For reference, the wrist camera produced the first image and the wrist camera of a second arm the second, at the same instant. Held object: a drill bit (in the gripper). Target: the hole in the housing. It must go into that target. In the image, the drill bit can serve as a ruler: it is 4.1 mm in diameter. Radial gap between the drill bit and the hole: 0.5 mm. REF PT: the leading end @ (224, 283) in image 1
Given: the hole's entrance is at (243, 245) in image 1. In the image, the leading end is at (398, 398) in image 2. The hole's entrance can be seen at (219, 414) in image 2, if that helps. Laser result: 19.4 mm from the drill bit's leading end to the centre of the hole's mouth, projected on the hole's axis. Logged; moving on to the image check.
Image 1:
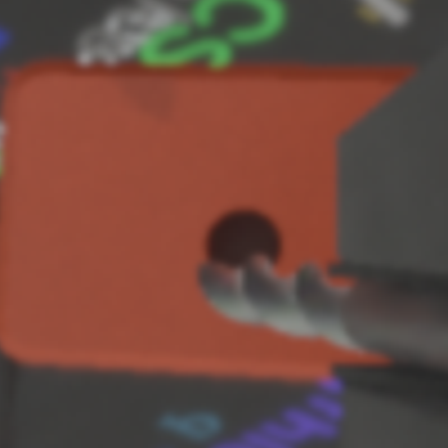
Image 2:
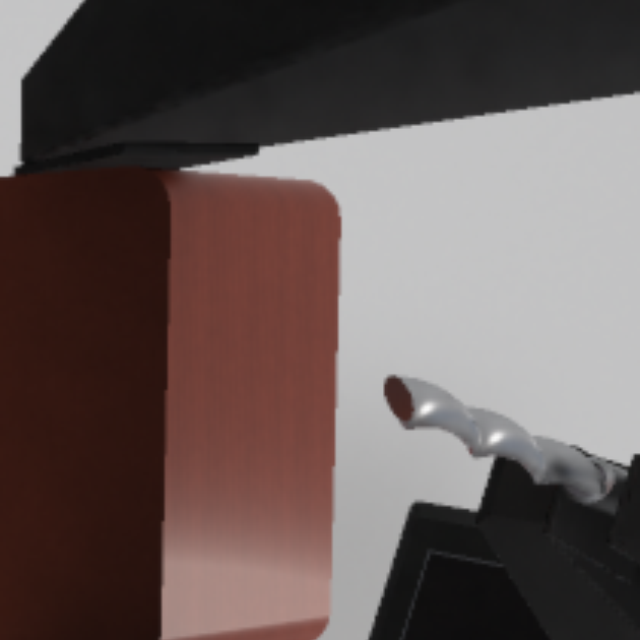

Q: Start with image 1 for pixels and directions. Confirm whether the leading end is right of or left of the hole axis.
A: left
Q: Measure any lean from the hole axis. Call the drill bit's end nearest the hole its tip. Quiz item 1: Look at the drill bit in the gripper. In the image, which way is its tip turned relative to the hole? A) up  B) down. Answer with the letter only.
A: A
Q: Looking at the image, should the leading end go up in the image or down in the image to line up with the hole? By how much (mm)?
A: 2.4 mm up
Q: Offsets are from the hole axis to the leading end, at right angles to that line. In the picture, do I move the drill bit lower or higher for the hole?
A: Move it higher in the picture.
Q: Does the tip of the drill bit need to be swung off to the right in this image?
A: Yes.
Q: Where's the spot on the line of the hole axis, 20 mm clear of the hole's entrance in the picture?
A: (242, 245)
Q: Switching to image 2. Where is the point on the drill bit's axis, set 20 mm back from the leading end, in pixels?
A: (529, 454)
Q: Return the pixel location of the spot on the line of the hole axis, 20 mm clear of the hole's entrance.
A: (371, 407)
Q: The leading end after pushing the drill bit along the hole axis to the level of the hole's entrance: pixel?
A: (251, 403)
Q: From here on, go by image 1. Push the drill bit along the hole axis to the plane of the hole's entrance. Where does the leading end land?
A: (227, 279)
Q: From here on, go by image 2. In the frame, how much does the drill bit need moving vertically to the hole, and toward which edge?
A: 0.7 mm, toward the bottom edge
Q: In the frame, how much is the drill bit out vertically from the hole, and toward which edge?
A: 0.7 mm, toward the top edge
